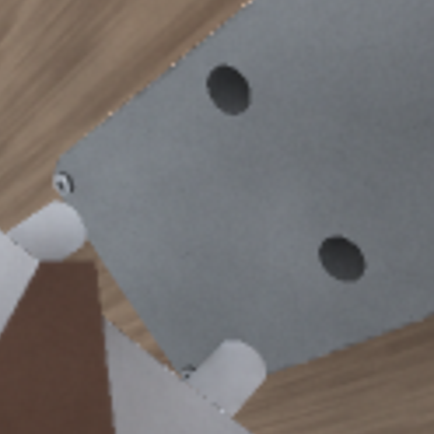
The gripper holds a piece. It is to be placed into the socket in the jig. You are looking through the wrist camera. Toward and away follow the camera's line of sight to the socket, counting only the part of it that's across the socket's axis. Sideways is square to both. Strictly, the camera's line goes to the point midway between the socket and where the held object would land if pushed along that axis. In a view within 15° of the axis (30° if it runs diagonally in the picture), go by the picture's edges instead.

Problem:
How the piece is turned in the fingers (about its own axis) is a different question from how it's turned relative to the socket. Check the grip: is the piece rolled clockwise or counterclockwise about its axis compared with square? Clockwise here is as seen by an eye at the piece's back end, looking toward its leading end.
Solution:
clockwise

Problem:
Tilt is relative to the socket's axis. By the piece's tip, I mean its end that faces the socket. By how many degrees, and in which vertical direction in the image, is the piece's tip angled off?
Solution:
3° up

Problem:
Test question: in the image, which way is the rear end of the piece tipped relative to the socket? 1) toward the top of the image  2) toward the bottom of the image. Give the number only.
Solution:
2

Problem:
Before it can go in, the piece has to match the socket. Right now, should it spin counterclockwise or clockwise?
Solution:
clockwise

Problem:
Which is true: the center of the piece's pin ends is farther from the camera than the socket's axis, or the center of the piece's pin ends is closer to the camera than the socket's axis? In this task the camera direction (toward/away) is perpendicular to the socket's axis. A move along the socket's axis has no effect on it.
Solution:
farther

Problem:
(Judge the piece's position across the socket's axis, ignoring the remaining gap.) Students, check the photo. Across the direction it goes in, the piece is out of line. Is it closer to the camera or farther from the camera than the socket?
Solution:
Farther
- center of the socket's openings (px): (285, 175)
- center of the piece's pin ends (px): (152, 291)
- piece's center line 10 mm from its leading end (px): (113, 325)
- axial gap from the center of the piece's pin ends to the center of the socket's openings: 31.2 mm
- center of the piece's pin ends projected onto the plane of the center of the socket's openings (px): (263, 204)
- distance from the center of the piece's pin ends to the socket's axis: 8.6 mm
